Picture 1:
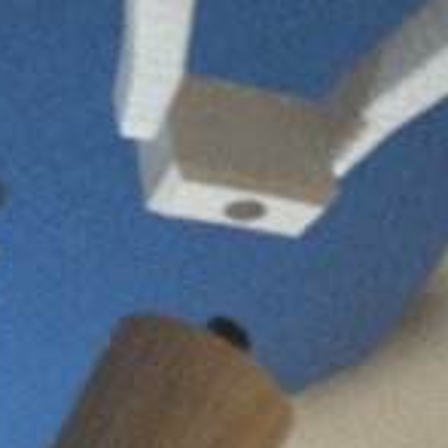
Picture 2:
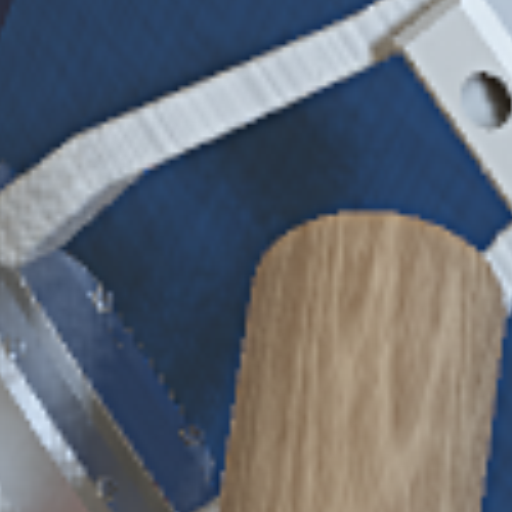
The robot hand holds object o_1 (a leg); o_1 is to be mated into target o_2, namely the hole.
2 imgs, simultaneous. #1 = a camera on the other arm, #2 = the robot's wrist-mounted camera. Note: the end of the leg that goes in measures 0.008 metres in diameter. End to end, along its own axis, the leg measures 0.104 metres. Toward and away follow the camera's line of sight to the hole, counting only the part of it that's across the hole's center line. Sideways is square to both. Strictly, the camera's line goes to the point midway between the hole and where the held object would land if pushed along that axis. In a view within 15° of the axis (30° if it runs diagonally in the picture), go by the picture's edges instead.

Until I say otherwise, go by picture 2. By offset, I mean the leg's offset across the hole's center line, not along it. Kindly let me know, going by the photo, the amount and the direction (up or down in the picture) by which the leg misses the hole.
Down, 10.7 mm
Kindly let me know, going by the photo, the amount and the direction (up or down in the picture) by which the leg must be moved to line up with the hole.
Up, 10.7 mm
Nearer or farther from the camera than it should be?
farther
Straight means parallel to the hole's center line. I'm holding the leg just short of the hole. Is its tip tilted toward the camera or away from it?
Away from the camera.
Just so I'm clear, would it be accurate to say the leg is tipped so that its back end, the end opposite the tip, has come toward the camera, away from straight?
Yes
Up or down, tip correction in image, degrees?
Down 31°
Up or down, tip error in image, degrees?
Up 31°
